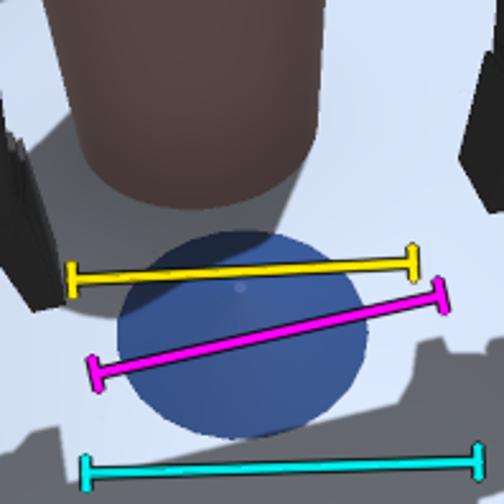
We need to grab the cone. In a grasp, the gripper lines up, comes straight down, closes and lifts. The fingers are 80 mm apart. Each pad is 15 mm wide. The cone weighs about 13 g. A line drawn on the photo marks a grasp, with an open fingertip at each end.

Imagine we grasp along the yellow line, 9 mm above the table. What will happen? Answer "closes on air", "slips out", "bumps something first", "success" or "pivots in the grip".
slips out
